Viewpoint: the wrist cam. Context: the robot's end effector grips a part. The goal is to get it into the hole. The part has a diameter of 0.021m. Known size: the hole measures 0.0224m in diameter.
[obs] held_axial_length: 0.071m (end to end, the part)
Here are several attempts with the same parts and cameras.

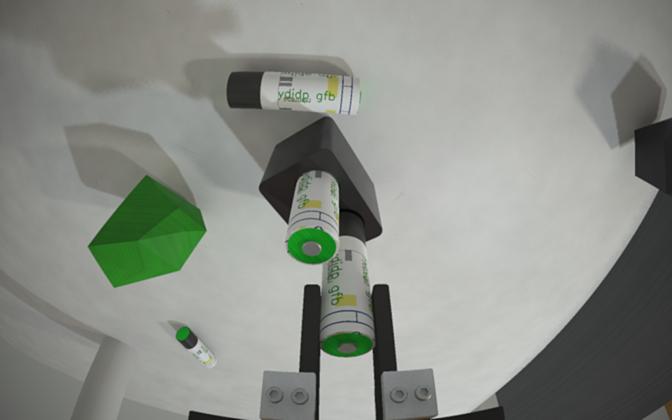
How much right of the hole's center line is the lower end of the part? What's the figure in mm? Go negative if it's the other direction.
0.0
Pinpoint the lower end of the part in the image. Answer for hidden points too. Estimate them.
(343, 227)
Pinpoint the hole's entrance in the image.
(343, 225)
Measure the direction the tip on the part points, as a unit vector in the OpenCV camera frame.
[0.00, -0.59, 0.81]
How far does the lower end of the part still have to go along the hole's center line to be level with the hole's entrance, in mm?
1.9 mm

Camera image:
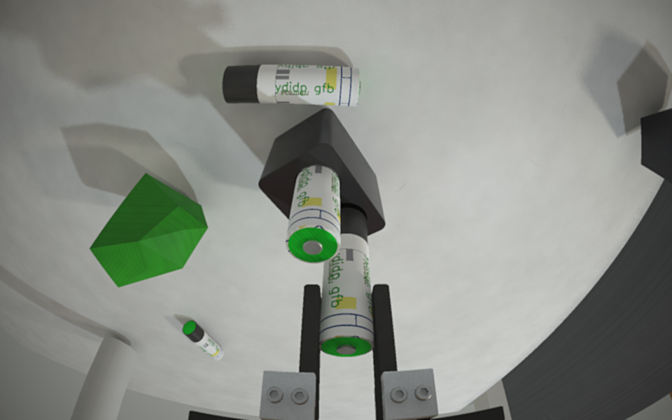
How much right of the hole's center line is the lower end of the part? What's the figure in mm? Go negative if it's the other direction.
0.1
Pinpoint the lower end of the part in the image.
(346, 222)
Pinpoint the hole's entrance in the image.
(346, 219)
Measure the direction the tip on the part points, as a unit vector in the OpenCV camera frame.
[0.02, -0.65, 0.76]
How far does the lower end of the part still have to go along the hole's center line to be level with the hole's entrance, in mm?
1.9 mm

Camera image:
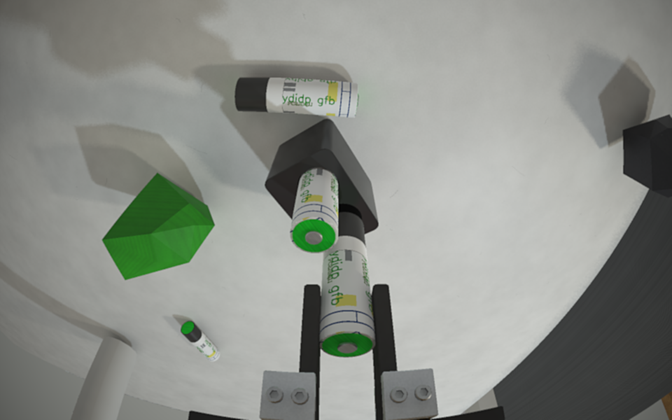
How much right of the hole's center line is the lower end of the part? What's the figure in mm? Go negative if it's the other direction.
0.4
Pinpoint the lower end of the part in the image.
(343, 227)
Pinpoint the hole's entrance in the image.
(342, 219)
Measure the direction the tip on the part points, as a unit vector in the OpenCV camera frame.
[0.00, -0.59, 0.81]
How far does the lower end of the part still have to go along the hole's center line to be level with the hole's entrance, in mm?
15.0 mm

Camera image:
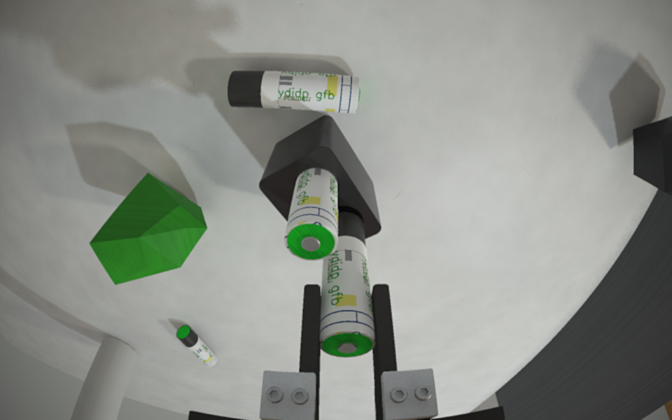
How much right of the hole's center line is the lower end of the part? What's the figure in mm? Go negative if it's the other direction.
0.4
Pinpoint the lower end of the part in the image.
(343, 227)
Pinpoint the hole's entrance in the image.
(343, 222)
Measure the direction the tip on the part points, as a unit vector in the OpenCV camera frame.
[0.00, -0.59, 0.81]
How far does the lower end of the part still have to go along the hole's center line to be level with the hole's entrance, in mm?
4.3 mm

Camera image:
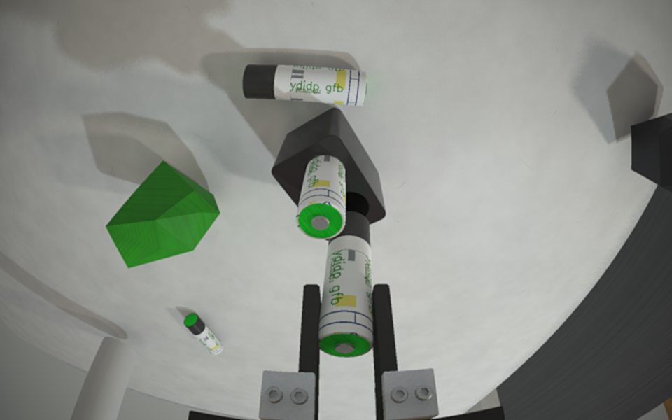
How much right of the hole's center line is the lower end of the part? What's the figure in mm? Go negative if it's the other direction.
-0.1
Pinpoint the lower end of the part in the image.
(350, 226)
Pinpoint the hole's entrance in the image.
(349, 207)
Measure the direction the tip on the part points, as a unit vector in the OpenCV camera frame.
[0.06, -0.60, 0.80]
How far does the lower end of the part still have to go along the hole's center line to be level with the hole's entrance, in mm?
17.2 mm

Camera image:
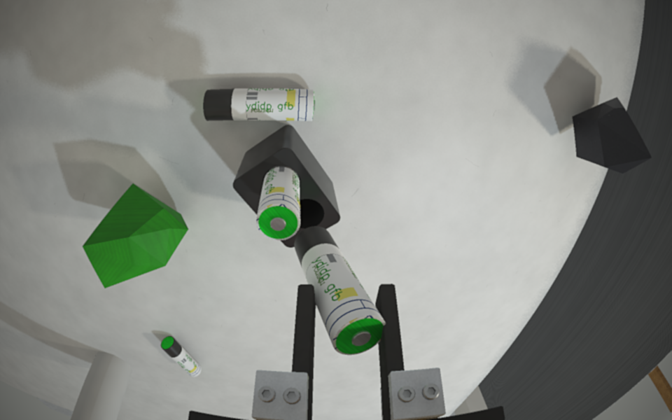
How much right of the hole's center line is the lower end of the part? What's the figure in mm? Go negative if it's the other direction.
2.6
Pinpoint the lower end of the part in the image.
(313, 243)
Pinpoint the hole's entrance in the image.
(306, 214)
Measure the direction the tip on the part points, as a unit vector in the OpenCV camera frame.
[-0.30, -0.40, 0.86]
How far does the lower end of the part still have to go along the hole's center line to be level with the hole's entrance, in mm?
30.9 mm

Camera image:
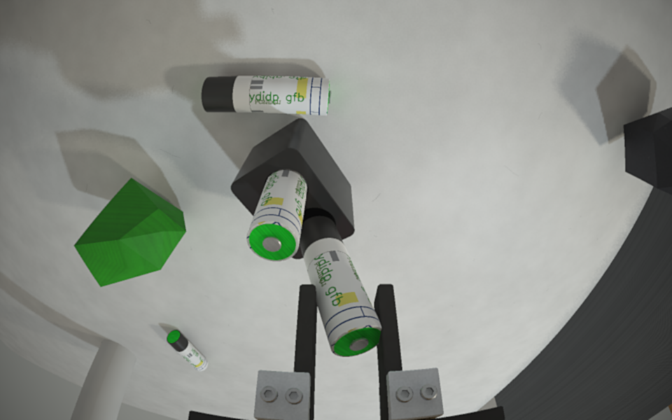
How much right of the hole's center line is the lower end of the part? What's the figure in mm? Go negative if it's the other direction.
1.1
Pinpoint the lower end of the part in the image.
(316, 232)
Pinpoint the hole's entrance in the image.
(315, 224)
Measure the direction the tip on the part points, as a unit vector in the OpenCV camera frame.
[-0.26, -0.54, 0.80]
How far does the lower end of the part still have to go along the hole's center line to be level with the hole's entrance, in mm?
4.5 mm

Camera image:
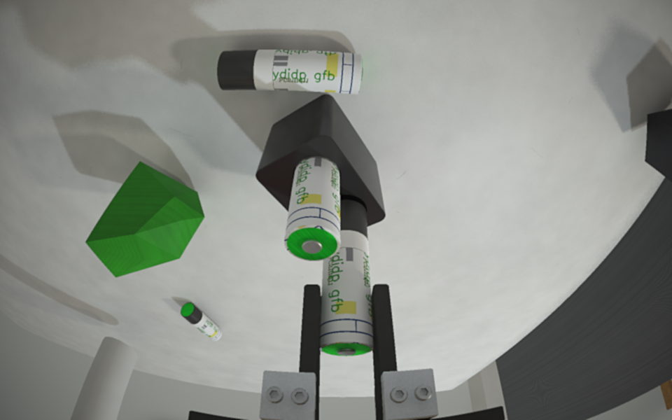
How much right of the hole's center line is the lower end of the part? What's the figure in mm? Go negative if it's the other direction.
0.1
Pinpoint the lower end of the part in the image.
(345, 213)
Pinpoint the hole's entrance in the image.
(345, 210)
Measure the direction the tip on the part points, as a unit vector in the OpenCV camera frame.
[0.01, -0.75, 0.66]
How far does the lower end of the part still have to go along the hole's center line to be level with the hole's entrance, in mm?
2.6 mm
